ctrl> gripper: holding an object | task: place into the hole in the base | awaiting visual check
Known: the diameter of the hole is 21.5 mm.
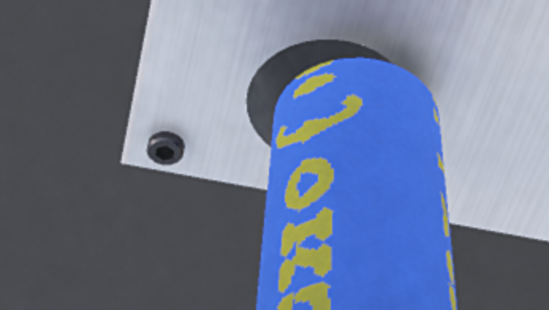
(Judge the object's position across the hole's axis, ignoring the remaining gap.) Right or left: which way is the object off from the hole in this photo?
It's off to the right.
